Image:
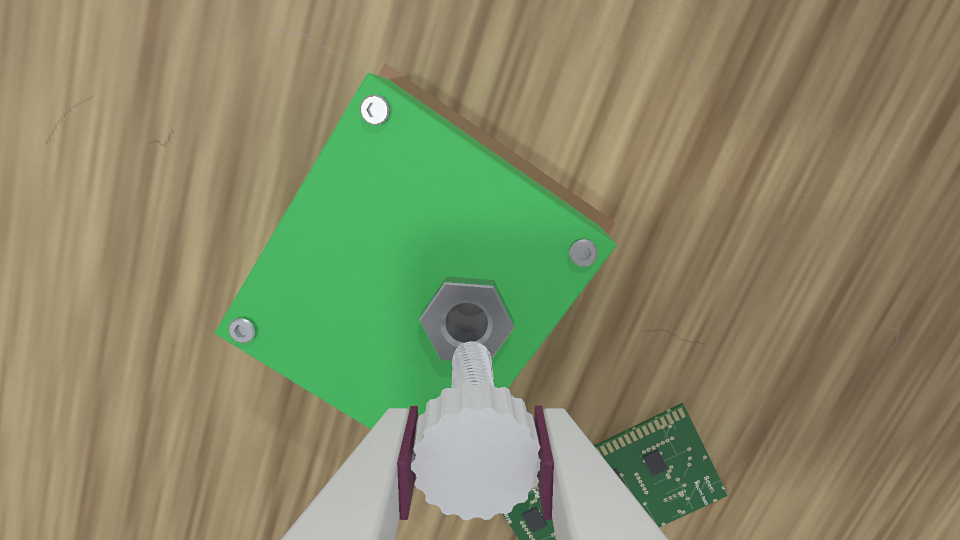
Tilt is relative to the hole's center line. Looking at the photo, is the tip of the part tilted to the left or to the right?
To the left.

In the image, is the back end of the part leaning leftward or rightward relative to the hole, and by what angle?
Rightward, 4°

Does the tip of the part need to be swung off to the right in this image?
Yes.

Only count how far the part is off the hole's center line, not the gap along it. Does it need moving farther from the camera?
No.

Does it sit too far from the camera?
Yes.

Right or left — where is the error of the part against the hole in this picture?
Right

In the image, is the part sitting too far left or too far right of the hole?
Right

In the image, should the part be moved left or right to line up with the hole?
Left
